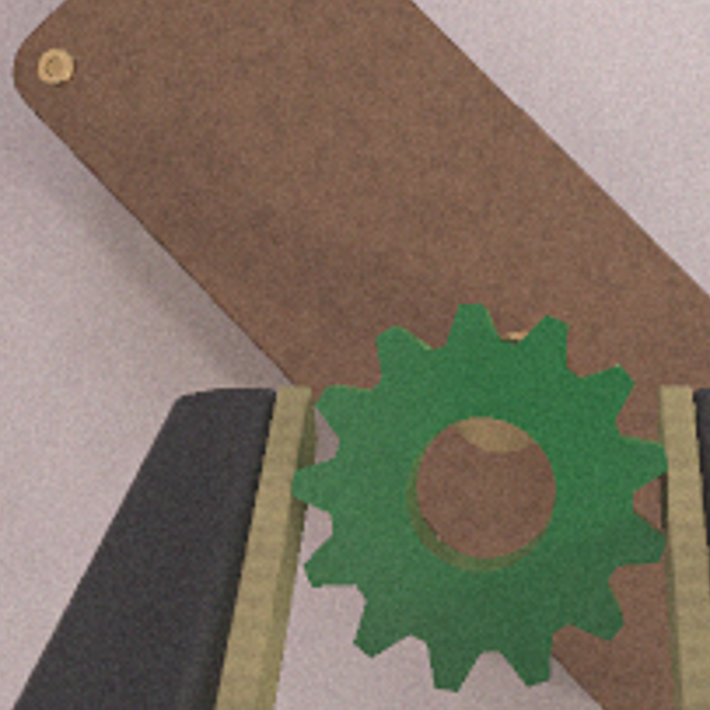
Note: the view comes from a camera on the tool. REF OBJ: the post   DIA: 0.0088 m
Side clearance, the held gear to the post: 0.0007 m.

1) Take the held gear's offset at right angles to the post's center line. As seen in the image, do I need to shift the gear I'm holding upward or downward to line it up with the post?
upward

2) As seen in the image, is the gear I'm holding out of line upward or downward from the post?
downward

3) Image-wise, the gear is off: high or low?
Low

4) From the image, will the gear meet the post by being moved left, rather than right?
No

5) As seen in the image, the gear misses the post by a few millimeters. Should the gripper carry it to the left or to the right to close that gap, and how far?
To the right, 0.7 mm
